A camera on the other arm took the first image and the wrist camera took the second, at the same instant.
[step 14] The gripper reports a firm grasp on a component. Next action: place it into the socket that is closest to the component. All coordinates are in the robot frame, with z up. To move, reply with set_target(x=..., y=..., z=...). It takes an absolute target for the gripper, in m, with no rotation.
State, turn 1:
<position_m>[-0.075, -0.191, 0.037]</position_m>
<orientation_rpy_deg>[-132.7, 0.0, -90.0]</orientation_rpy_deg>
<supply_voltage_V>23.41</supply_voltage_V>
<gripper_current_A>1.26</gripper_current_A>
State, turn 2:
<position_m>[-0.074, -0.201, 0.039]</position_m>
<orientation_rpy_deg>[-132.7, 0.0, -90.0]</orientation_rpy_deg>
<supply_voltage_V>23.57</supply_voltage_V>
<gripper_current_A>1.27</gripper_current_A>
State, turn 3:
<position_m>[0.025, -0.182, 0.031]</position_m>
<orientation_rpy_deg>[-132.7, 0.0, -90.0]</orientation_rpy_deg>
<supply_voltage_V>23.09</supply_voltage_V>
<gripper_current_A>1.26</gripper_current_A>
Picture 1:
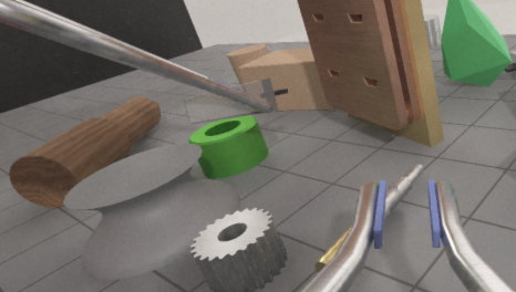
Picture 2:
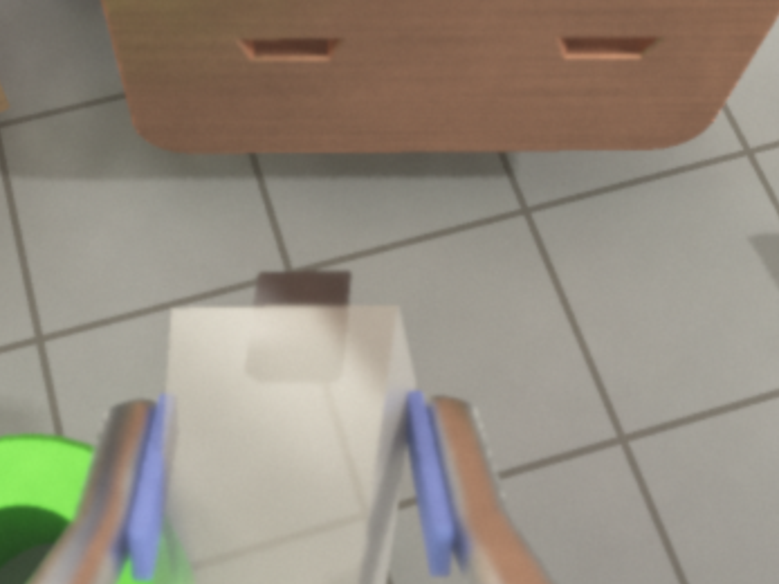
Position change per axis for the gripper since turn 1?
[0.100, 0.009, -0.006]

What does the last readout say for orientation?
[-132.7, 0.0, -90.0]
